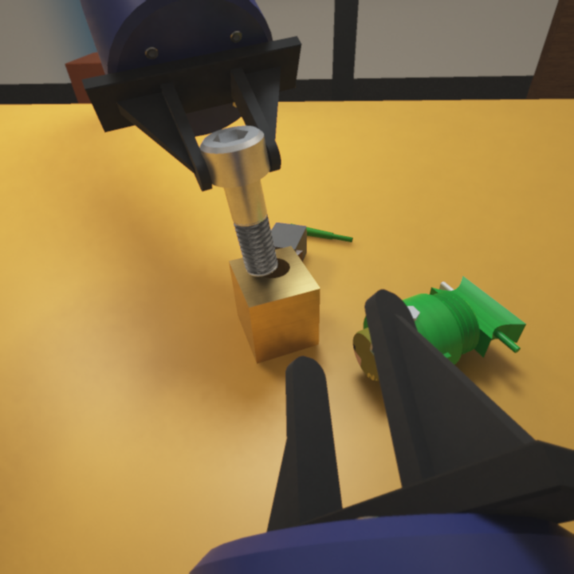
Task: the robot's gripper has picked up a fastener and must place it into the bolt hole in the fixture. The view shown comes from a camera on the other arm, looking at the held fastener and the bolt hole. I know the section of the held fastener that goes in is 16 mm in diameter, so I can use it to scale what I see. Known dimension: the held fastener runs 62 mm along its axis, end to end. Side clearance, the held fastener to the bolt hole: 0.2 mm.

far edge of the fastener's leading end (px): (261, 258)

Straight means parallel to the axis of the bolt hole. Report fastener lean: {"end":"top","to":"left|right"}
{"end":"top","to":"left"}

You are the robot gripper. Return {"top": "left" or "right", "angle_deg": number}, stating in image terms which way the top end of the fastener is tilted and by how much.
{"top": "left", "angle_deg": 6}
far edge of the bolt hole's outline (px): (272, 258)
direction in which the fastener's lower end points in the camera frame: [0.15, 0.76, 0.64]

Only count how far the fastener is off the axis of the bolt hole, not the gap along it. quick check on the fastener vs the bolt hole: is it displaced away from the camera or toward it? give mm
toward the camera, 2.1 mm

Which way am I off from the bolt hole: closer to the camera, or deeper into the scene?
Closer to the camera.
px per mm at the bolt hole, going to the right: 2.1
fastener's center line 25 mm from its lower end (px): (251, 221)
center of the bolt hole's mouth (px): (273, 267)
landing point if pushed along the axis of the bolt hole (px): (262, 271)
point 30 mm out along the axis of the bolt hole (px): (269, 213)

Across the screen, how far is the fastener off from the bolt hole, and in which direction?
5.4 mm to the left
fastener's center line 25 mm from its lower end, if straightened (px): (257, 221)
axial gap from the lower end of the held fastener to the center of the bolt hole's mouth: 2.7 mm
